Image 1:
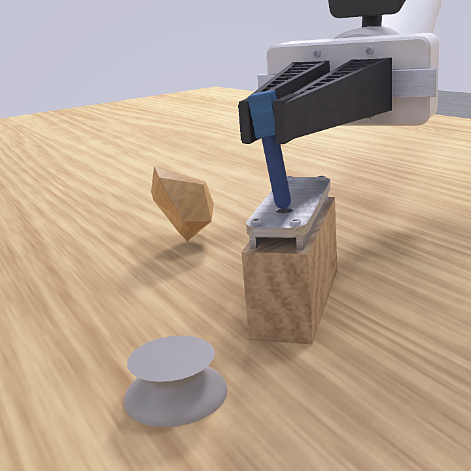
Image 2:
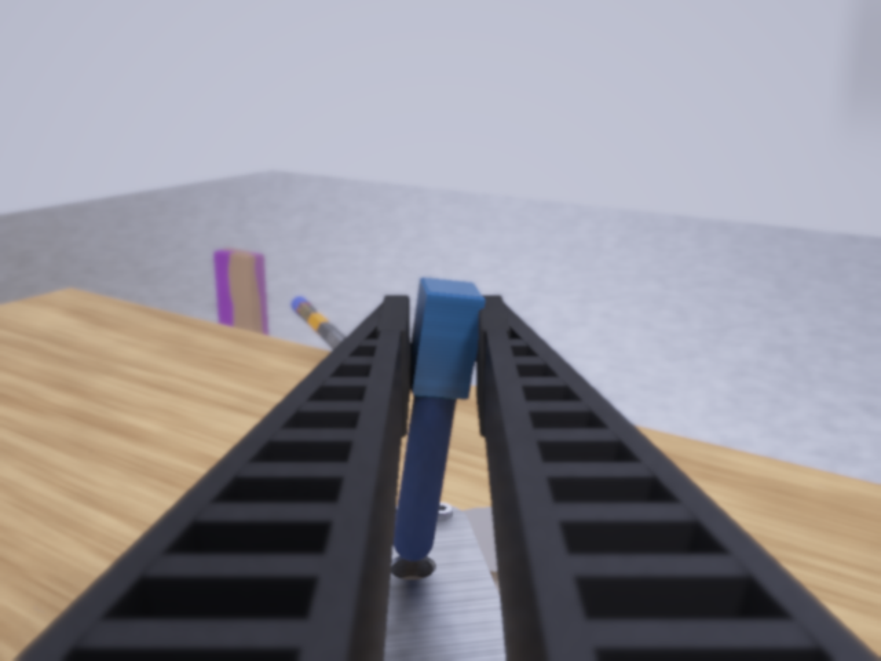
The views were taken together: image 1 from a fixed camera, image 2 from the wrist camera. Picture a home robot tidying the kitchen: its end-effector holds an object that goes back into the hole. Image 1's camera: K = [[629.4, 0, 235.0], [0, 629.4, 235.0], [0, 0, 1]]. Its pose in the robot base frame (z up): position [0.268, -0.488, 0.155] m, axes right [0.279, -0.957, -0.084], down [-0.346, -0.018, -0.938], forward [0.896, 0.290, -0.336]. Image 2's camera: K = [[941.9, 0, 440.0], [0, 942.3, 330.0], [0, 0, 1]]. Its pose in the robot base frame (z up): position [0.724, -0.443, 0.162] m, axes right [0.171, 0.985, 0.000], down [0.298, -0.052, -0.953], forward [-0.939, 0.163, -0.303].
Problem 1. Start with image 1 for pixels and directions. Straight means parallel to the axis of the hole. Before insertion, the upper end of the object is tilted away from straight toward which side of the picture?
Left

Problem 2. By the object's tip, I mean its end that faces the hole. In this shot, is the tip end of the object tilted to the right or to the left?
It's tilted to the right.

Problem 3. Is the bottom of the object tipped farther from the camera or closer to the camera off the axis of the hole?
Closer

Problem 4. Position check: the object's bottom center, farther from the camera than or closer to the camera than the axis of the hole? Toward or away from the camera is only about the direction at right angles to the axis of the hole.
Closer

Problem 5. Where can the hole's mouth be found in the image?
x=284, y=210

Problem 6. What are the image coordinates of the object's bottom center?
x=284, y=208

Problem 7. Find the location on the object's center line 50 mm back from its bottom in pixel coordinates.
x=264, y=107

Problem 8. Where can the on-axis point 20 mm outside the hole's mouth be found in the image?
x=282, y=171

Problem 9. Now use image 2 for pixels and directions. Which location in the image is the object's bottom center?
x=410, y=557

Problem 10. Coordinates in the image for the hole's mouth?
x=412, y=566

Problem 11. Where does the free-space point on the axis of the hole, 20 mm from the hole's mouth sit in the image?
x=411, y=476

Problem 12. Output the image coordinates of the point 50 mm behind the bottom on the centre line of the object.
x=446, y=322

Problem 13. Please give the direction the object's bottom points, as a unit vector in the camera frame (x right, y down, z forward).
[-0.14, 0.94, 0.30]

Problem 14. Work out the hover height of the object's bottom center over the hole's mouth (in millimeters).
1.3 mm

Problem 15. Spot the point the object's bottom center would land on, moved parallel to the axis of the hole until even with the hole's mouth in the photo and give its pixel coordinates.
x=410, y=563

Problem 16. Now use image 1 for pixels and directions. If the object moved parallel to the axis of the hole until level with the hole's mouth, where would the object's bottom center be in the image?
x=284, y=210

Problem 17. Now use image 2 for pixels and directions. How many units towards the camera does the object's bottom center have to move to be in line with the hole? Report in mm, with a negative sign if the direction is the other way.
1.2
